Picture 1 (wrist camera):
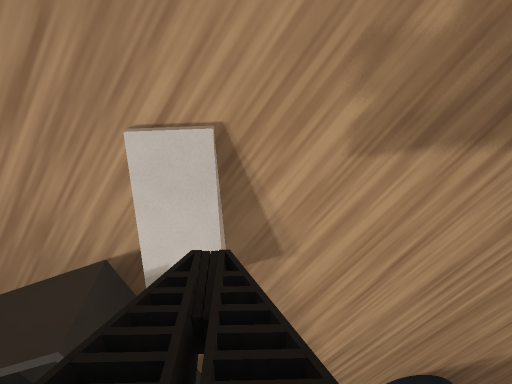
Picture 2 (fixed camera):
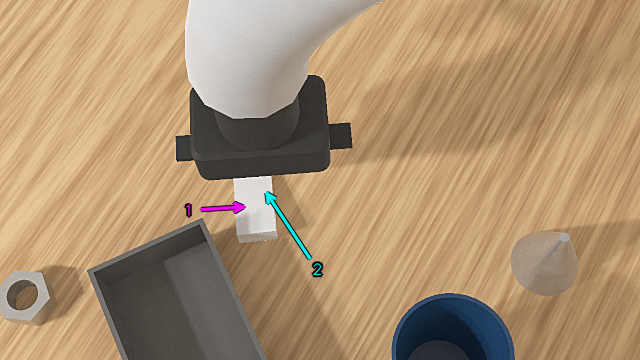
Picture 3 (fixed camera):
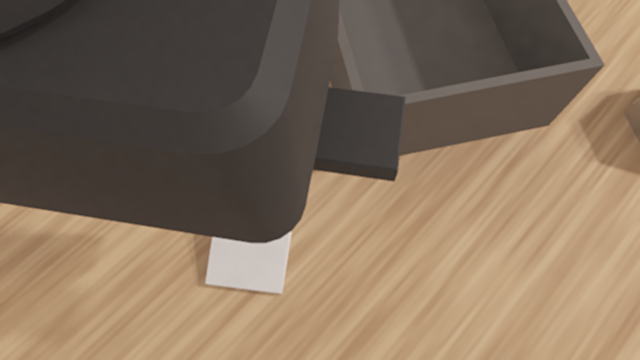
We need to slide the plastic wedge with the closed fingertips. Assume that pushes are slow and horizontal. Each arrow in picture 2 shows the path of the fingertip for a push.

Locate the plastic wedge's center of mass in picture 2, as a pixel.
(255, 207)
